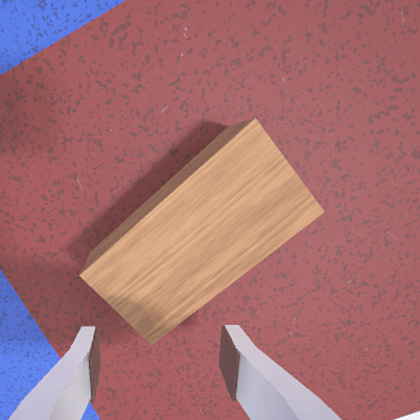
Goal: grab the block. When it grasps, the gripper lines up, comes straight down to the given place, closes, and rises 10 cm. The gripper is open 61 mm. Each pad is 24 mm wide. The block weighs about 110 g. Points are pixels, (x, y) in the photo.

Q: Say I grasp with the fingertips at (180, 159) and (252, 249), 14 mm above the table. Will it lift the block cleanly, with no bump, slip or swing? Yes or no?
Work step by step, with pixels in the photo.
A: Way in: clear.
The fingers overlap it by 23 mm from their tips.
Width at the pads: 51 mm
Once gripped, the pads press on it head-on.
Weight: about 110 g
Center of mass: (190, 234), 19 mm horizontally from the middle of where it's gripped
The pads can hold that.
Answer: Yes
